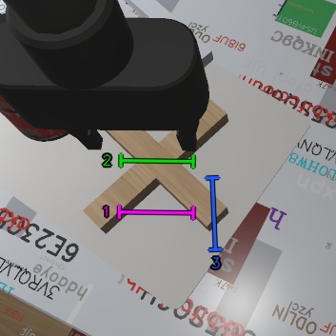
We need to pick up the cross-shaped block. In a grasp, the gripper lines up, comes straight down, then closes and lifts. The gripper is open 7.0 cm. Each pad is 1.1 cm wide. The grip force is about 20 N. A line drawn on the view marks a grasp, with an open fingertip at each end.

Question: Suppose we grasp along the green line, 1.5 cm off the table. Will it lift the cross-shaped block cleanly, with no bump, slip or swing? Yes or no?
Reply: Yes
